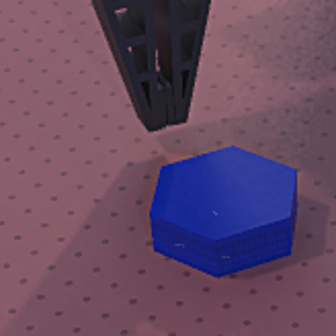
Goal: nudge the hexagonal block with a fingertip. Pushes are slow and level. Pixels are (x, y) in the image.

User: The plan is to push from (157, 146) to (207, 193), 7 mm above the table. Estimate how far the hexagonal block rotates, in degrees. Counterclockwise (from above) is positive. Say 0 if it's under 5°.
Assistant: 0
